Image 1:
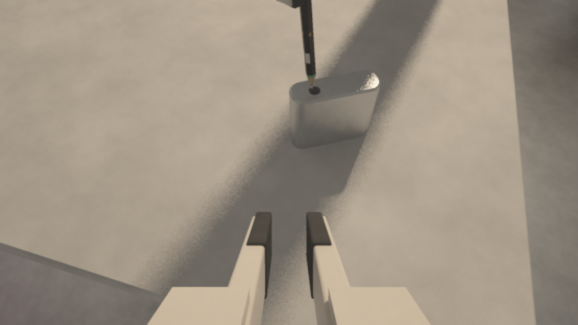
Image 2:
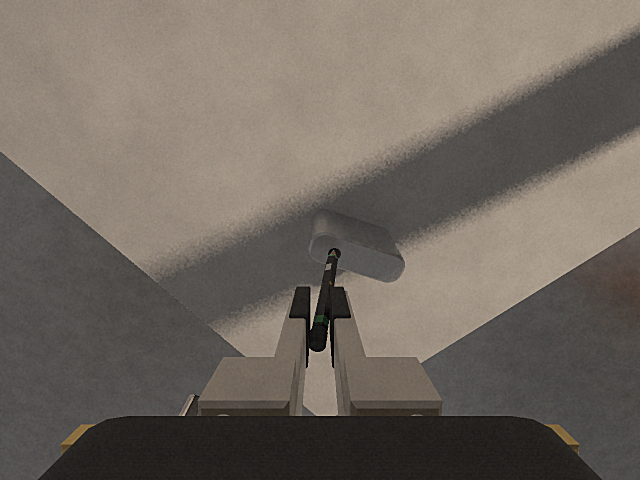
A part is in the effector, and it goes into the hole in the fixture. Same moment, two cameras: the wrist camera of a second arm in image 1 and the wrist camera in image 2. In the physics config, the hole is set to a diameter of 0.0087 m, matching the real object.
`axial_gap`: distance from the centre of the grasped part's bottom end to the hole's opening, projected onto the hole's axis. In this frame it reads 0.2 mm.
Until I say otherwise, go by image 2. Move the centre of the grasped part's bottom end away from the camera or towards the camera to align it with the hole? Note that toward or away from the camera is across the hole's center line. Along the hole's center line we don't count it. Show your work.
Image 2: leading end at (333, 250), hole at (334, 254)
Image 1: leading end at (312, 88), hole at (314, 90)
Let g be the gap along the axis, d the offset away from image 2's camera, and s the offset to the right in image 2
s ≈ -0.1 mm
In image 2 it looks -2.4 mm out along the axis: 0.41 g + 0.91 d = -2.4
In image 1 it looks 1.4 mm out along the axis: 0.71 g - 0.51 d + 0.49 s = 1.4
Solving: g = 0.1 mm, d = -2.7 mm
Final answer: away

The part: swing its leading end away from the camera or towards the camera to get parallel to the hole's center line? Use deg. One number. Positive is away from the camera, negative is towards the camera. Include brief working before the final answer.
If it were straight, the part would be seen about 24° from end-on
It's seen about 23° from end-on
Its rear end leans 24 - 23 = 1° towards the camera, so its leading end points away from the camera
Final answer: -1

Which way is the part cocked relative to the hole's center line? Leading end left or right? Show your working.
Leading end at (333, 250)
50 mm back along its center line: (327, 287)
If it were straight, that would be at (337, 288)
The difference has a component of 10.3 px left
At about 1.9 px/mm, that's 10.3 / 1.9 = 5.4 mm
Its rear end leans asin(5.4 / 50) = 6° that way, so its leading end points right
Final answer: right

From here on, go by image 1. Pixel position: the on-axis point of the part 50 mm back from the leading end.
(307, 30)

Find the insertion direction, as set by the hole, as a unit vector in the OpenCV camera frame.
[0.01, 0.55, 0.83]

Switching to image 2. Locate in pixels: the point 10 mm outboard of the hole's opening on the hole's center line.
(335, 260)

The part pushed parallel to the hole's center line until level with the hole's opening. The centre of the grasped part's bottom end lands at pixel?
(333, 250)

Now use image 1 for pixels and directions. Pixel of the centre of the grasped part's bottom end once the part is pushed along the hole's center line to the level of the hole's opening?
(312, 88)
